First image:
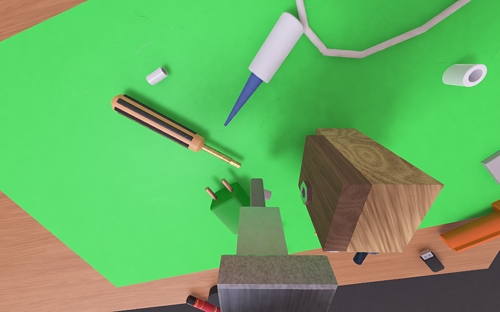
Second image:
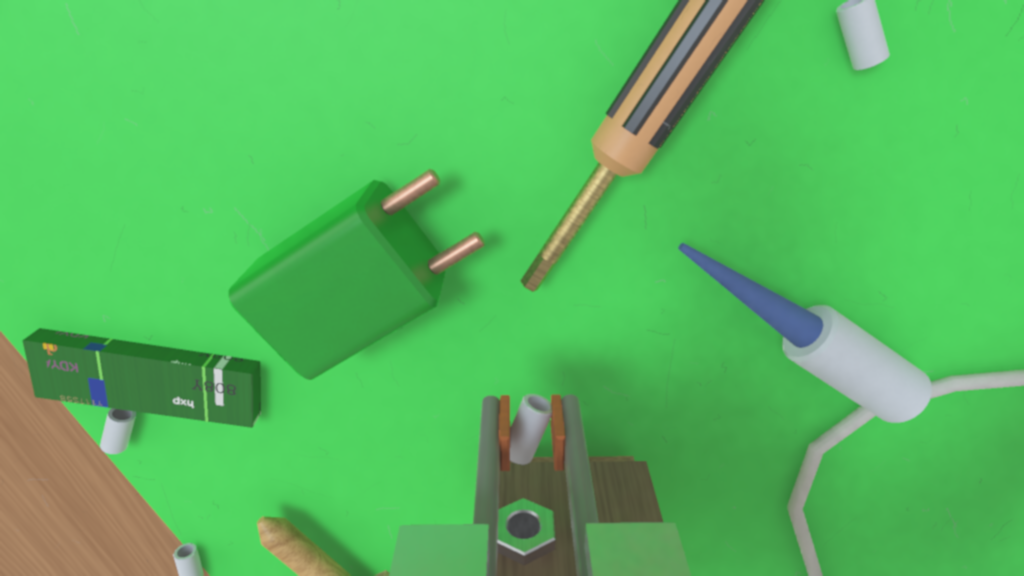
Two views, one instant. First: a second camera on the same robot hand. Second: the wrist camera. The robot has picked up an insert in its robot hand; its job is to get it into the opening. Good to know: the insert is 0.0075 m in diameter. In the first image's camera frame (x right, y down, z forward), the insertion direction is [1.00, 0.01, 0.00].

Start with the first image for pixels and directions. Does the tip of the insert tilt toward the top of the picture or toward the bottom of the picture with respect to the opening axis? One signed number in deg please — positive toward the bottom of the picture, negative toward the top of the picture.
18

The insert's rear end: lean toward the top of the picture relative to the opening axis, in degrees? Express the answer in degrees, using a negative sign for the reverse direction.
18

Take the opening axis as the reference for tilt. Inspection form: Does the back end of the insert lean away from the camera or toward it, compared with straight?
The back end leans 11° toward the camera.

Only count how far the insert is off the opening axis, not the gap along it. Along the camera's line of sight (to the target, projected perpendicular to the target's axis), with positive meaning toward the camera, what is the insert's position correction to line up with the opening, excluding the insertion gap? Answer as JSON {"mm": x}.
{"mm": -1}

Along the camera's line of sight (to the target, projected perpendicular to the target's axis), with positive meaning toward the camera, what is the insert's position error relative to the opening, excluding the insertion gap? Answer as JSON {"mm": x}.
{"mm": 1}
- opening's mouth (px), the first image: (303, 192)
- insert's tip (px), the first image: (269, 195)
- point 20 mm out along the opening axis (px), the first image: (277, 192)
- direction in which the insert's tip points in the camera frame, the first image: [0.93, 0.35, 0.10]
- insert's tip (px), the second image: (516, 452)
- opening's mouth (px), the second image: (523, 524)
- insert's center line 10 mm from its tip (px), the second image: (532, 418)
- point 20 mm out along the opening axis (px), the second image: (523, 464)
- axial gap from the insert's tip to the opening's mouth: 26 mm
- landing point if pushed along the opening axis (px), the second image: (518, 531)
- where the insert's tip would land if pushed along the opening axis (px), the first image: (303, 196)
